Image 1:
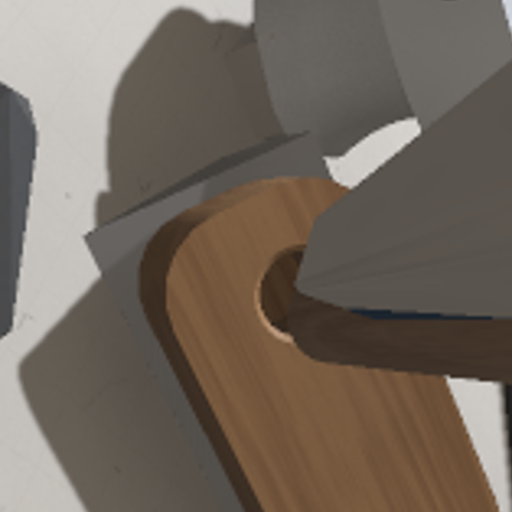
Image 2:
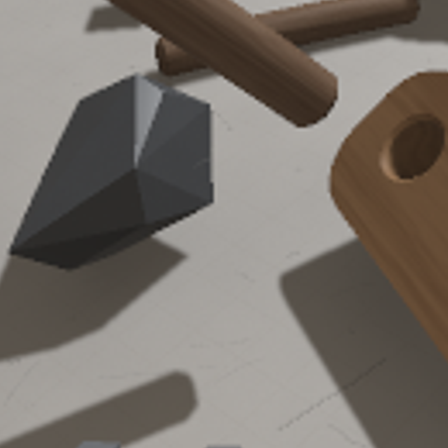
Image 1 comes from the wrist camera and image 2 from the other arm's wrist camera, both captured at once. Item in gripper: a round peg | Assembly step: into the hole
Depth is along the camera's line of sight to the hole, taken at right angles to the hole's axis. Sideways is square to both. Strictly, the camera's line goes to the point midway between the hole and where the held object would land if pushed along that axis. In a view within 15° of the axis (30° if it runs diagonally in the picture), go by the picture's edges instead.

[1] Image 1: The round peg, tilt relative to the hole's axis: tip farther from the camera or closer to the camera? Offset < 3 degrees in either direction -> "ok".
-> Farther
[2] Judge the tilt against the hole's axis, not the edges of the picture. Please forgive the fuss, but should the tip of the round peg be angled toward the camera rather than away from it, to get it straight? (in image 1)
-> Yes
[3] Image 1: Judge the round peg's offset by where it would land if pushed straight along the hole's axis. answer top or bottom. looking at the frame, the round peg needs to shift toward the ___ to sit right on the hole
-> top
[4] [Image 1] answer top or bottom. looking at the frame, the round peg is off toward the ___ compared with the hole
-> bottom
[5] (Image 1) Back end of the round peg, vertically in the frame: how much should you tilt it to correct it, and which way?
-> 5°, down
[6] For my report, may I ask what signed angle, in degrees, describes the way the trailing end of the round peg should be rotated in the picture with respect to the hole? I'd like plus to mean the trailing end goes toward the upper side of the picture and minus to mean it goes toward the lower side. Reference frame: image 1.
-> -5°
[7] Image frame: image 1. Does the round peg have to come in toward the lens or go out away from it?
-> out
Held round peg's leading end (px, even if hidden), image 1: (329, 317)
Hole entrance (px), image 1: (303, 294)
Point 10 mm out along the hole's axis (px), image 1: (330, 301)
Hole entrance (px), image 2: (412, 147)
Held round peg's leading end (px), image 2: (321, 105)
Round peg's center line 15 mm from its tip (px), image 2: (253, 57)
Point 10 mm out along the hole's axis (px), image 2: (379, 120)
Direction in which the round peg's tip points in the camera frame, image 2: [0.66, 0.36, 0.66]
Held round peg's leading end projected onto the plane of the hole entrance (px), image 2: (393, 160)
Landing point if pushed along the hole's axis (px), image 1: (273, 300)
